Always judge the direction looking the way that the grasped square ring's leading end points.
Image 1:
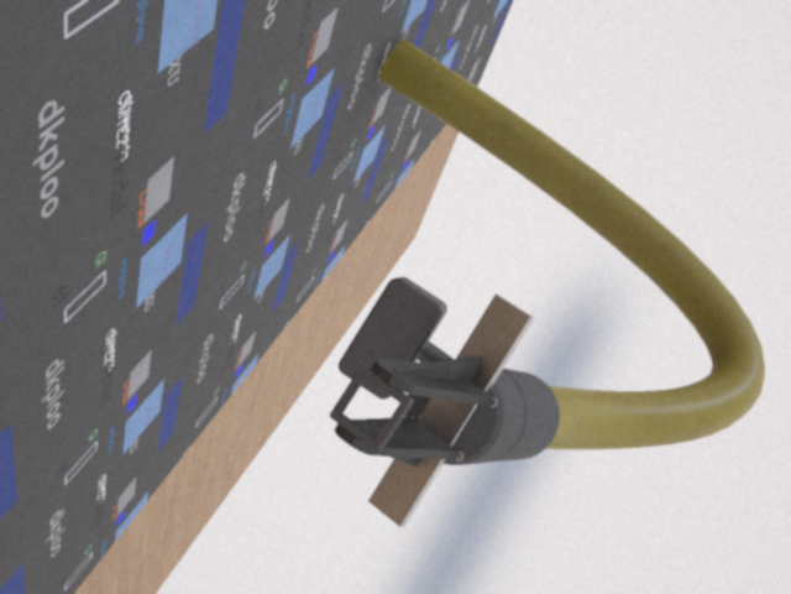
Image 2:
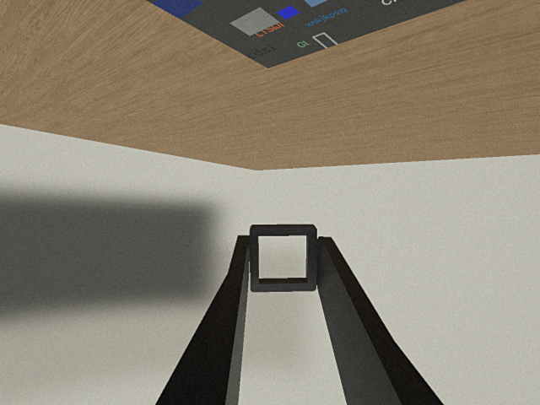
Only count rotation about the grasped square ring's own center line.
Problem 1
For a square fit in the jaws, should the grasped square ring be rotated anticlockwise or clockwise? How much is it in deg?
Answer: 2° clockwise

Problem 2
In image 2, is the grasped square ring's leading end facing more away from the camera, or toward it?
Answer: away

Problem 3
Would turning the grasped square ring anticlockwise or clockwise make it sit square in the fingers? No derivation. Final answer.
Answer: clockwise
